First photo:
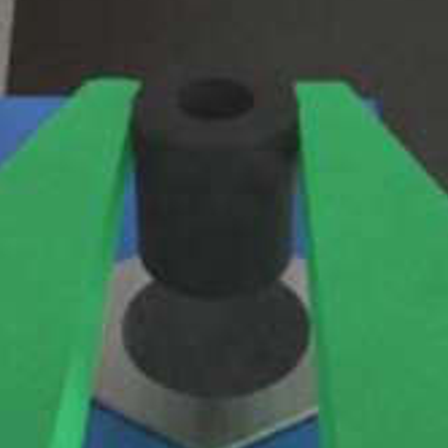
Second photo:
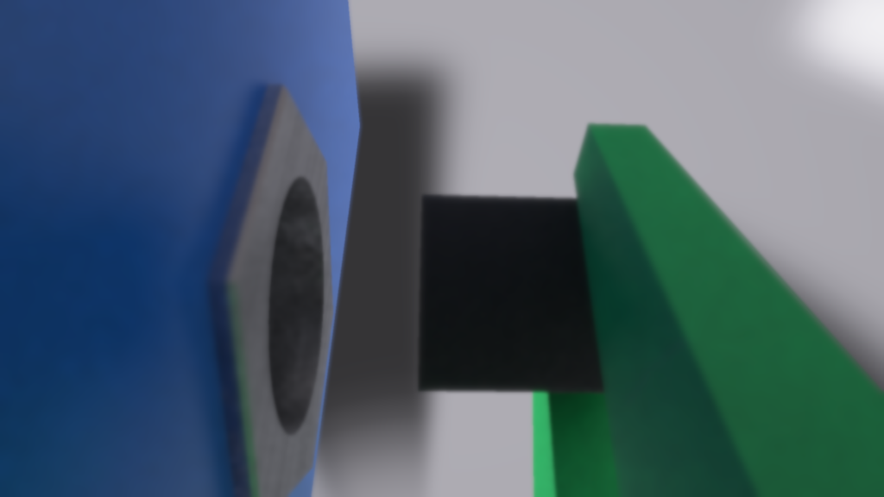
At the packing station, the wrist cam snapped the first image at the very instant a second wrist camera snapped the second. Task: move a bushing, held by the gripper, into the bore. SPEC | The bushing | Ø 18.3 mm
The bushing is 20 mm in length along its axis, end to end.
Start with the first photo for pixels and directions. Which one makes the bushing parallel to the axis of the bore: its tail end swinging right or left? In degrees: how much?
0°
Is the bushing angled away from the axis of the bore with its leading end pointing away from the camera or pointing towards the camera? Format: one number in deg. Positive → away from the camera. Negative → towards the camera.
0
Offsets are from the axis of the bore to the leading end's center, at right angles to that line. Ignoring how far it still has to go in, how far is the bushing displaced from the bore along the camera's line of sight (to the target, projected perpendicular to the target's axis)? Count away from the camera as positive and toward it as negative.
+1.5 mm
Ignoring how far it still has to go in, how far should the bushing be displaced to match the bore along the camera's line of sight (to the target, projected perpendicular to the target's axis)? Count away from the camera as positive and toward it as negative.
-1.5 mm
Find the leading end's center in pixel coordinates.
(215, 246)
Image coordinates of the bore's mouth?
(216, 324)
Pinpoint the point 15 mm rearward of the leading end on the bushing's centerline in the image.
(214, 138)
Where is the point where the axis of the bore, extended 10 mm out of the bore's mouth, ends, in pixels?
(215, 259)
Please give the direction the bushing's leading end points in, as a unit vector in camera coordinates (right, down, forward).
[0.01, 0.89, 0.46]
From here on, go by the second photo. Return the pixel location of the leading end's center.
(420, 291)
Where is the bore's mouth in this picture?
(301, 303)
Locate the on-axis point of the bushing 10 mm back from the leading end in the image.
(526, 293)
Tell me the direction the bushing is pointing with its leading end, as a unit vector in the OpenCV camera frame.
[-1.00, -0.02, -0.04]
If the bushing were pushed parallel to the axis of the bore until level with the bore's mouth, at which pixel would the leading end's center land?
(304, 289)
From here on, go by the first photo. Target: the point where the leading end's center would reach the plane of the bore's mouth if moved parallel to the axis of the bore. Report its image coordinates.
(216, 315)
